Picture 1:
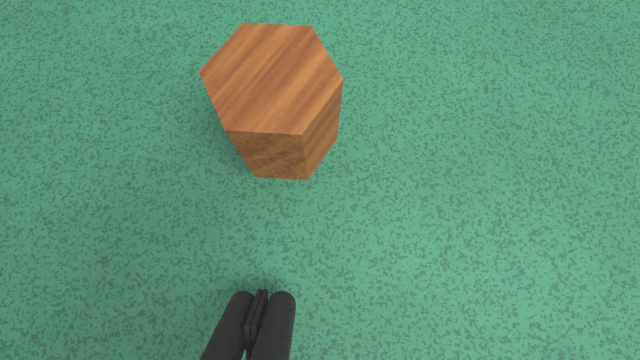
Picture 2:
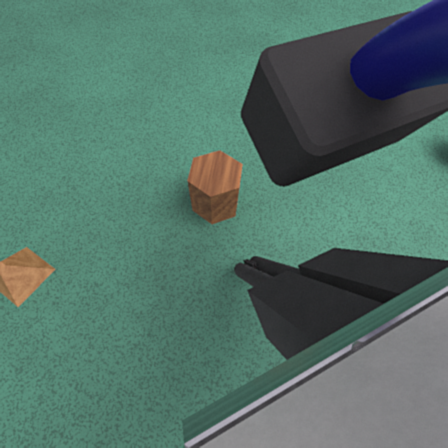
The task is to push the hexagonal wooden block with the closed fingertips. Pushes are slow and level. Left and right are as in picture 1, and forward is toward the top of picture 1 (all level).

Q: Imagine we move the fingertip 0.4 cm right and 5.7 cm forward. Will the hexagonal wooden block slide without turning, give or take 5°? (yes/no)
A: yes

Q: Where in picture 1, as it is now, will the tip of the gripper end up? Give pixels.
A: [283, 133]

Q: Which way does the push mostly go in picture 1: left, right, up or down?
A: up
